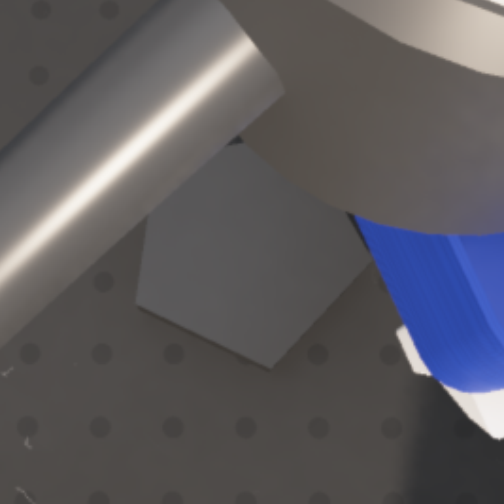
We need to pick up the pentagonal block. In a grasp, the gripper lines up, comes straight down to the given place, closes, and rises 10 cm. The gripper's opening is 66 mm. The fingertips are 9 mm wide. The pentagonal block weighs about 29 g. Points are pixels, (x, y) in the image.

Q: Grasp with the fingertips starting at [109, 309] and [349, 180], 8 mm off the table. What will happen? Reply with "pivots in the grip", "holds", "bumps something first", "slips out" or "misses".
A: holds
